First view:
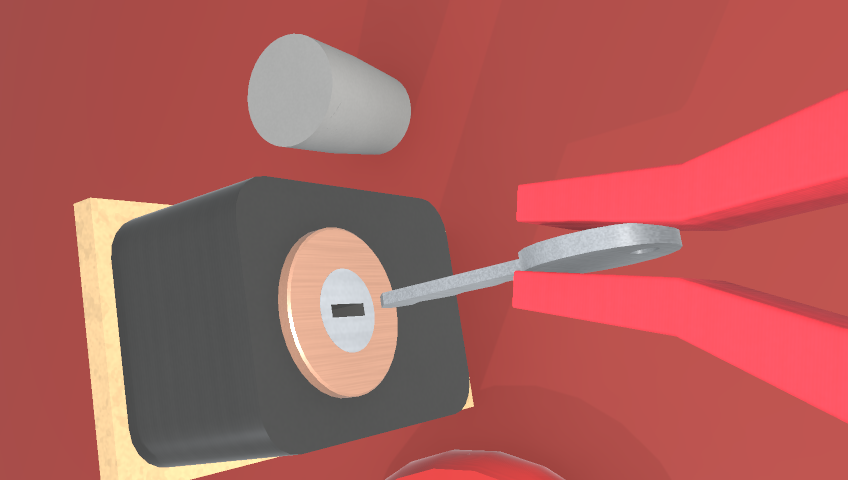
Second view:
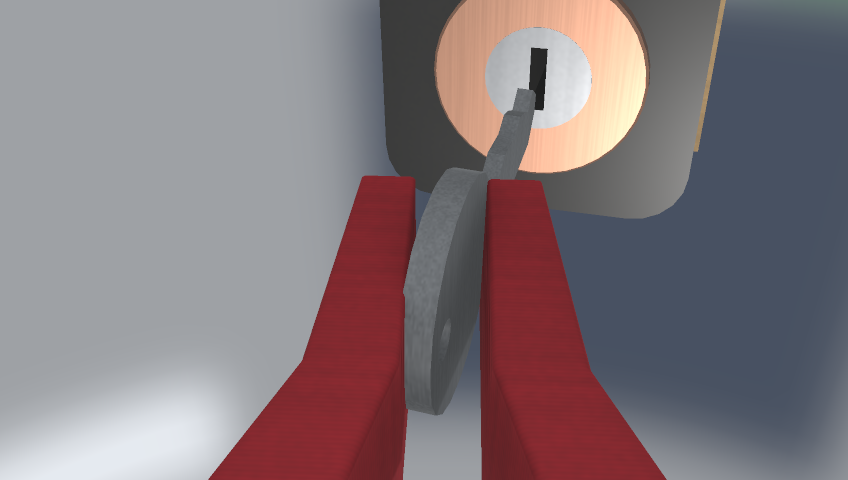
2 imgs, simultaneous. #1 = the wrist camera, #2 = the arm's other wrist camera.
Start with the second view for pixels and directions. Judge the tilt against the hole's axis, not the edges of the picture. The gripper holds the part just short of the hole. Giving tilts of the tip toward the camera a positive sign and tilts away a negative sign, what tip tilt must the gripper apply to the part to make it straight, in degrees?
-3°

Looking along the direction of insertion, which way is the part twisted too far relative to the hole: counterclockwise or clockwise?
clockwise

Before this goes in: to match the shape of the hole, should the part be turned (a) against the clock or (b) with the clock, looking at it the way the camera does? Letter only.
a

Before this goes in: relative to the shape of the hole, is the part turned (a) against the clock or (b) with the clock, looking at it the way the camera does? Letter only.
b
